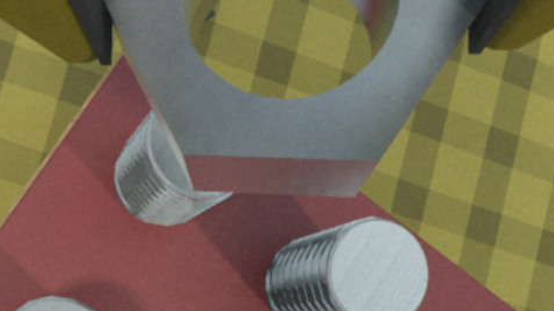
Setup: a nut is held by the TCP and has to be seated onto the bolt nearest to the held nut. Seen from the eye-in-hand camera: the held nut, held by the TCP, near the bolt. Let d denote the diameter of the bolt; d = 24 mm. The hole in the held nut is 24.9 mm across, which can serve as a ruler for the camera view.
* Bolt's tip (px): [203, 141]
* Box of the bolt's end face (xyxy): [150, 86, 255, 195]
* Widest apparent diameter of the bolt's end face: 111 px
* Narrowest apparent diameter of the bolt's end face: 103 px
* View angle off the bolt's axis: 22°
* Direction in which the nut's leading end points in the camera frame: [0.12, 0.05, 0.99]
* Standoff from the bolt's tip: 44.6 mm
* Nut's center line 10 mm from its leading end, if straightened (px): [310, 32]
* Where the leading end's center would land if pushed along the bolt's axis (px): [193, 140]
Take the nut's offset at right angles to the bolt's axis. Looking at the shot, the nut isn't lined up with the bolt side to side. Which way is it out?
Left
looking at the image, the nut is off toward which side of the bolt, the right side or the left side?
the left side
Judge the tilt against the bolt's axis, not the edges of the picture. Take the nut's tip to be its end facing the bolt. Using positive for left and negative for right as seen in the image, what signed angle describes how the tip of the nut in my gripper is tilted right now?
-20°
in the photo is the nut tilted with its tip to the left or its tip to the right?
right
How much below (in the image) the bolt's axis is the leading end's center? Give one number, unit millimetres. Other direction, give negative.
-0.1
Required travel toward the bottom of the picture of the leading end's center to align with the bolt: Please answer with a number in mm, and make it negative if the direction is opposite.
0.1
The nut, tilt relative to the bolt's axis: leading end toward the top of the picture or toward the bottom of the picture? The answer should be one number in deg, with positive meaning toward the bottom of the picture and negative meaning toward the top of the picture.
1
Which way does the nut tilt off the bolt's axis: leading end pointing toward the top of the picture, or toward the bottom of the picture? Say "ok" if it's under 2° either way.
ok
